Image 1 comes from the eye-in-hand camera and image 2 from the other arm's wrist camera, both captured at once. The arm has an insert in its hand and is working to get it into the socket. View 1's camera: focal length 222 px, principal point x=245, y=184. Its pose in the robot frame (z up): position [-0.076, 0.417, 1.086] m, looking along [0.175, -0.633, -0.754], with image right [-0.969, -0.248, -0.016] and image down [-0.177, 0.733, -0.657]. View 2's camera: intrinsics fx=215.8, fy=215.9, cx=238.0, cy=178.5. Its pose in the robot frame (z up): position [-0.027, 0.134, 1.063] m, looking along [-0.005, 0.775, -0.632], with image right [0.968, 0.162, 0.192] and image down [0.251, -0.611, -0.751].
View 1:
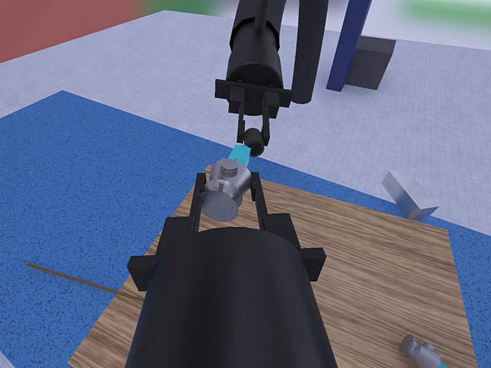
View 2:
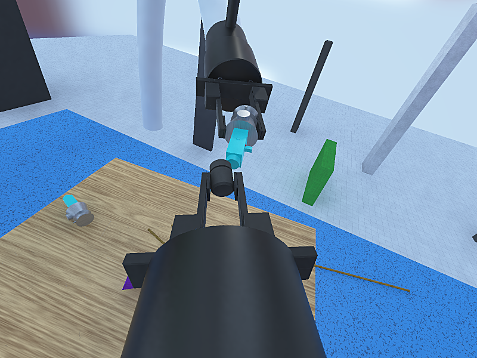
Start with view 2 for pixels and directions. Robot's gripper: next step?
Swing the insert's back end 17 degrees left and 3 degrees to the near side, pivoting on its tip. Shift the insert 9.6 mm left and 1.8 mm to the near side. Then guide it straight in.
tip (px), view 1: x=243, y=150
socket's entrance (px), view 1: x=254, y=148
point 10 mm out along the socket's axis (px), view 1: x=255, y=155
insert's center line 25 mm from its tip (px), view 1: x=236, y=166
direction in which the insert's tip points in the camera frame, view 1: [0.23, -0.62, 0.75]
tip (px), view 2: x=232, y=164
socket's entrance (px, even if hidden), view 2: x=220, y=166
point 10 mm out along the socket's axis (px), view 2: x=219, y=158
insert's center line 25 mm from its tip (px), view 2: x=237, y=145
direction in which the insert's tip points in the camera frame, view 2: [-0.18, 0.73, -0.66]
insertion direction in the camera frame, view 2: [0.13, 0.75, -0.64]
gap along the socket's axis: 2.8 mm
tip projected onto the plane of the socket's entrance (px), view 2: x=232, y=167
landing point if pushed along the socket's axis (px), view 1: x=243, y=148

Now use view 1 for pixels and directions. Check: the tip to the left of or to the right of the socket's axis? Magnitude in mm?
9.6 mm left

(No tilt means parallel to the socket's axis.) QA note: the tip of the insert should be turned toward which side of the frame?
Left
